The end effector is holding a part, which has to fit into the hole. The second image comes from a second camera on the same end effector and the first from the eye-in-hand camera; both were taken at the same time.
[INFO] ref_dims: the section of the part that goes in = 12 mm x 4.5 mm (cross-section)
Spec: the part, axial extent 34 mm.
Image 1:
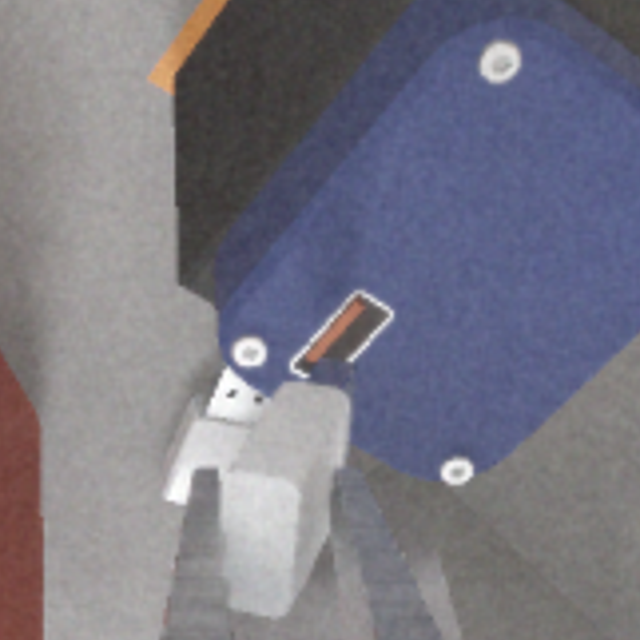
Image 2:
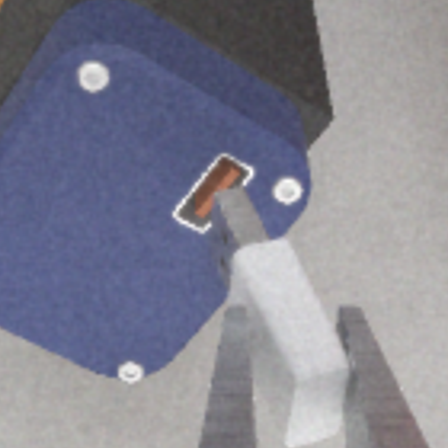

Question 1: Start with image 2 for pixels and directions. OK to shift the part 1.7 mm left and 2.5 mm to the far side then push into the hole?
Not yet. Tilt the part's tail end 18 degrees left and 13 degrees to the near side, pivoting on its tip. Twist it 34 degrees clockwise, as seen from its tail end. Then make that move, and slide it straight in.
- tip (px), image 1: [333, 407]
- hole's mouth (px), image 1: [341, 340]
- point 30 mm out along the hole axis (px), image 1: [369, 504]
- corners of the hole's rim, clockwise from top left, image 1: [357, 292], [392, 313], [325, 385], [291, 366]
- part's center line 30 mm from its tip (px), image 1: [266, 528]
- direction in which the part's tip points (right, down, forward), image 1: [0.32, -0.46, 0.82]
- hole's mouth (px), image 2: [212, 193]
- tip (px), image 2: [225, 218]
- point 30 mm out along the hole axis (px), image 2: [215, 325]
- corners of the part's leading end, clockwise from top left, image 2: [212, 191], [243, 184], [237, 243], [208, 250]
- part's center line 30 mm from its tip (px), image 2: [306, 385]
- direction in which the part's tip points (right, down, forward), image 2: [-0.32, -0.76, 0.56]
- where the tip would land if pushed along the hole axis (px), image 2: [223, 179]
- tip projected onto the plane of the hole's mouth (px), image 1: [325, 357]
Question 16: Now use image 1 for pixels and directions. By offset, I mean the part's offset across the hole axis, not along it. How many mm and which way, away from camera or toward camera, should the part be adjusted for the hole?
2.1 mm toward the camera.
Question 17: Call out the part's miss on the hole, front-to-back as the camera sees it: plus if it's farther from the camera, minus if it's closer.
+2.1 mm
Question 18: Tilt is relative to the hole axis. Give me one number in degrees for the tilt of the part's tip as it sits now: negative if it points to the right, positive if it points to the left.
-16°
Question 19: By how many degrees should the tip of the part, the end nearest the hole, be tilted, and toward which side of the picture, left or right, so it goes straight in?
16° to the left
